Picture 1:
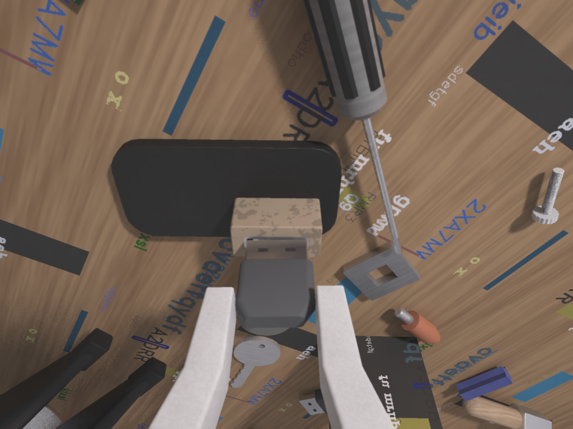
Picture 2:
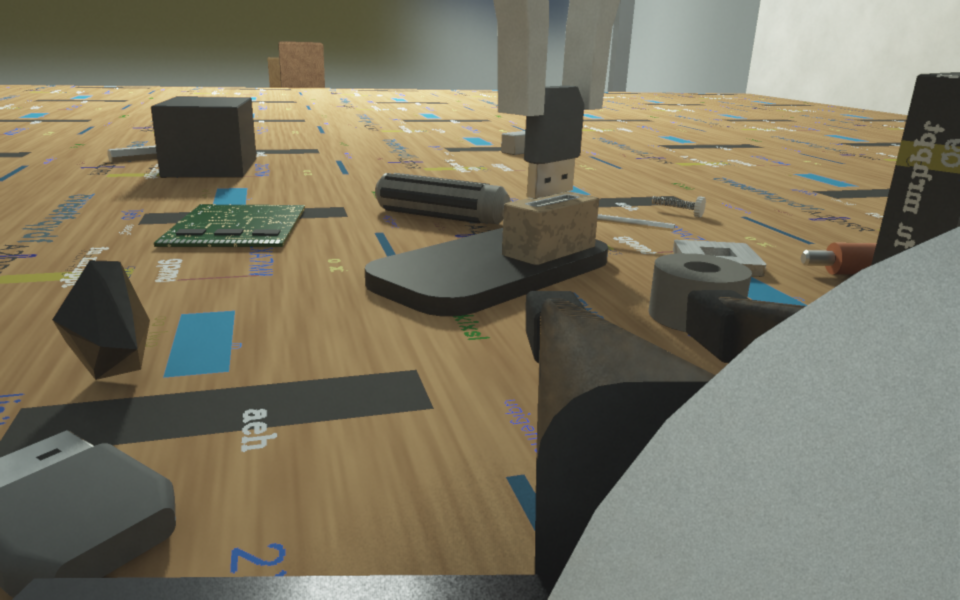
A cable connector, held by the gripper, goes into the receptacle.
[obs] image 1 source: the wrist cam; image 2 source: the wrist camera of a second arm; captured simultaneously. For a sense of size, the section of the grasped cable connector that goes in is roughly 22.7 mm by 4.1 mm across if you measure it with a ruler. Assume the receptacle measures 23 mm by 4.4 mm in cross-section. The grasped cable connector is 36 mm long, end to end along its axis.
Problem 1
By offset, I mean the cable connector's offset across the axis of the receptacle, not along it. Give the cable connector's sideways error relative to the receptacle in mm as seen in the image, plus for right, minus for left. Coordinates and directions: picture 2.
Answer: -1.1 mm
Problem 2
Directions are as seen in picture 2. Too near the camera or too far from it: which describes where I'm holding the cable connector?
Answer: Too far from it.
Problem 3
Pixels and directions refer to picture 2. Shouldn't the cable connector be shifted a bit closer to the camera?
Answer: Yes
